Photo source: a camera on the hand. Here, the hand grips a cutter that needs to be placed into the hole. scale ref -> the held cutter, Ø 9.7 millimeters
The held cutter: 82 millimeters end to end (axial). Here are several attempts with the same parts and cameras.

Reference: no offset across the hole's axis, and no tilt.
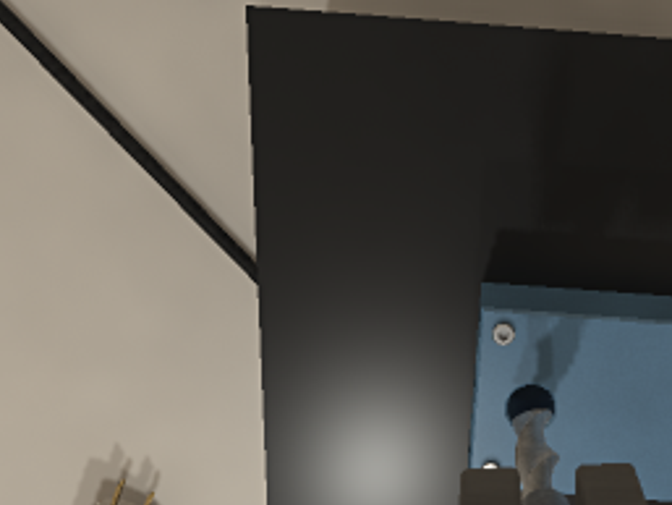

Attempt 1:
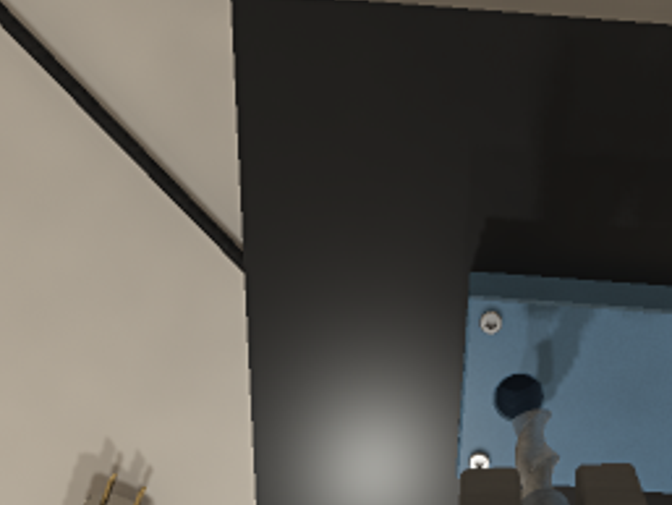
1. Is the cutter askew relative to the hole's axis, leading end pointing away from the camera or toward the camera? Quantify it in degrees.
0°
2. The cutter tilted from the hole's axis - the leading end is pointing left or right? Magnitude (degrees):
0°
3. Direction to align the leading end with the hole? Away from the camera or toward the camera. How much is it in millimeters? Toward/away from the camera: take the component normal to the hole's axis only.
3.3 mm toward
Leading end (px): [532, 418]
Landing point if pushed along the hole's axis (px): [531, 409]

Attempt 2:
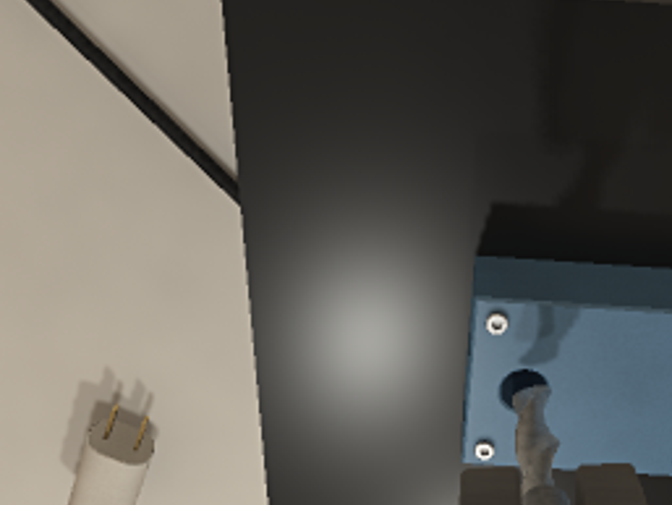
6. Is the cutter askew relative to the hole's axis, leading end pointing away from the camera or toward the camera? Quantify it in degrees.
4° away
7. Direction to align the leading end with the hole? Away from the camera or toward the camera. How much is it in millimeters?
4.2 mm away
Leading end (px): [532, 395]
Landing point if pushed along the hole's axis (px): [530, 375]

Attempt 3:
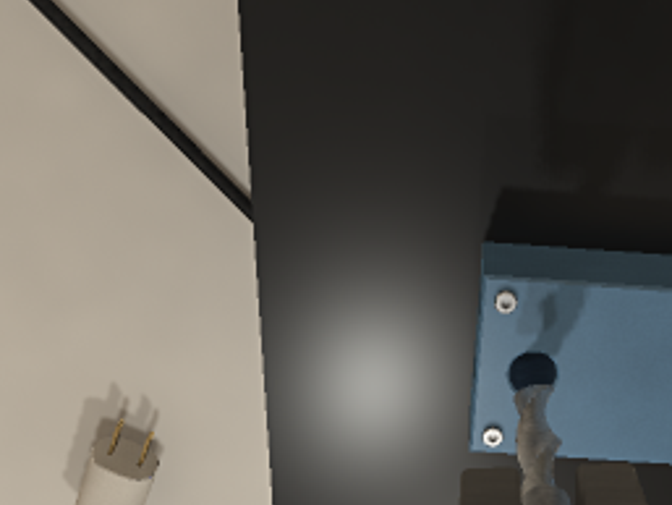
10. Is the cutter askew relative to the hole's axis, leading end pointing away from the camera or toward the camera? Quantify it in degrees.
0°
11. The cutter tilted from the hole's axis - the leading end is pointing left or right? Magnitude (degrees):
0°
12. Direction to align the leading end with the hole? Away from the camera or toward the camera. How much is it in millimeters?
0.2 mm away
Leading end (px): [533, 393]
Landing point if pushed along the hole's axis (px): [531, 374]

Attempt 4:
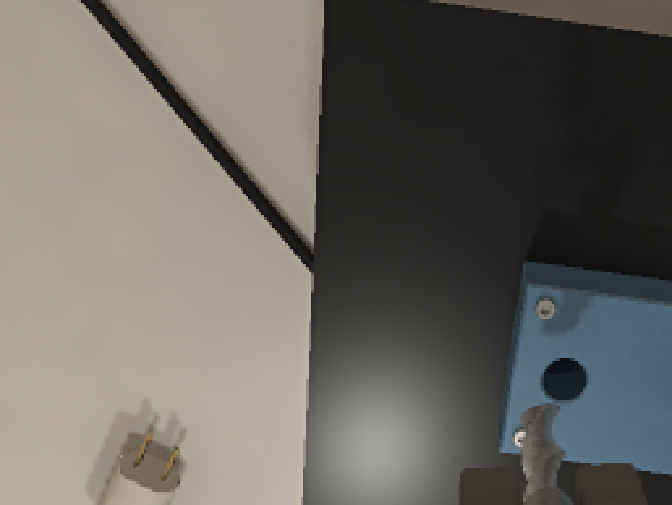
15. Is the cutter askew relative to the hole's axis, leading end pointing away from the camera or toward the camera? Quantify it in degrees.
1° toward
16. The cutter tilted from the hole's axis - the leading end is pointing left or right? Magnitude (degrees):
1° right
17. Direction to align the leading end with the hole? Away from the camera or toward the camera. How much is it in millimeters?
2.6 mm away
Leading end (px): [540, 413]
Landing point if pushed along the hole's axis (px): [536, 376]

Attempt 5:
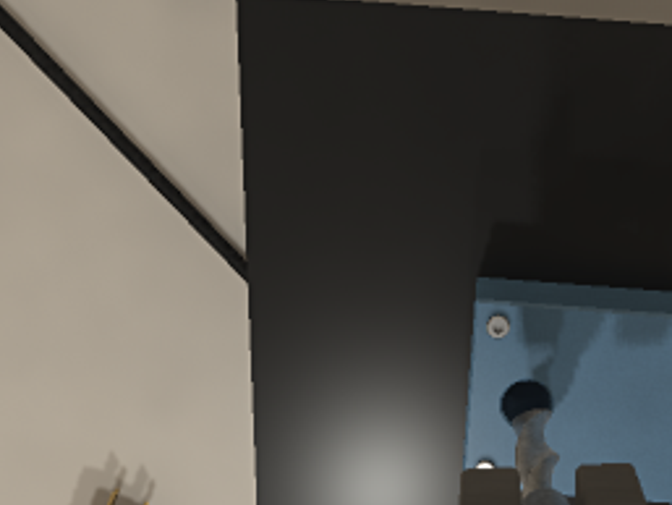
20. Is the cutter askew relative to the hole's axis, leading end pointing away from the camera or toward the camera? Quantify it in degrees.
2° toward
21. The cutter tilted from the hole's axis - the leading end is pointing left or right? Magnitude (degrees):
0°
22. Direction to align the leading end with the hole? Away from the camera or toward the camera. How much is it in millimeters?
3.5 mm toward
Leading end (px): [532, 418]
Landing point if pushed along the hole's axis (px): [532, 418]

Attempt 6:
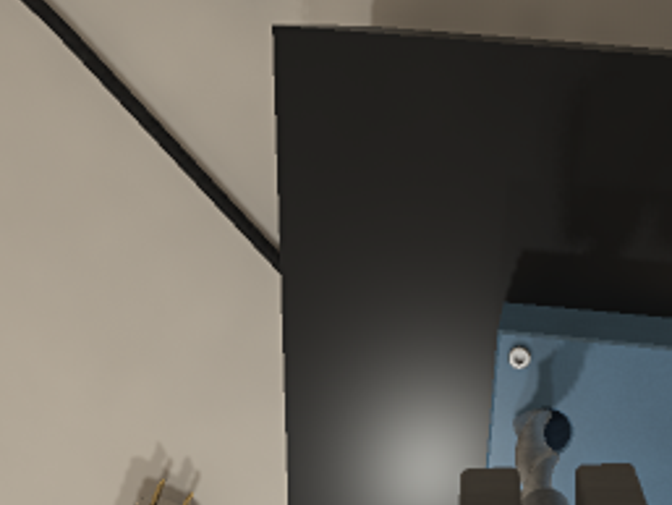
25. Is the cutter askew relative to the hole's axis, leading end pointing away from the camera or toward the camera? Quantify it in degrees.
0°
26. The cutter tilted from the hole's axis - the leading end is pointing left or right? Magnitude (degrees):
4° left
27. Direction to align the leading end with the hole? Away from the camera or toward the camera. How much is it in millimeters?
3.8 mm away
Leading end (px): [532, 418]
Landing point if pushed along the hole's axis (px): [532, 416]

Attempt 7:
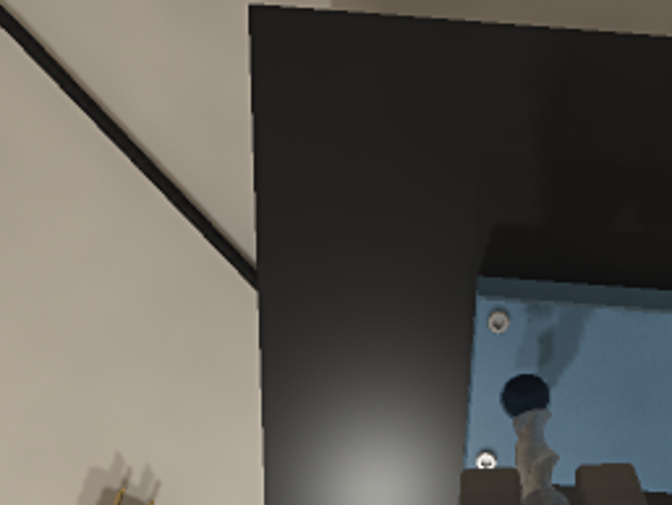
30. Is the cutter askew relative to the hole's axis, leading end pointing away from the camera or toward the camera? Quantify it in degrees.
2° toward
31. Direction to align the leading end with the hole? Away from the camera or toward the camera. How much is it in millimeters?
2.2 mm toward
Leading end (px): [532, 418]
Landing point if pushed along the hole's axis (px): [530, 405]
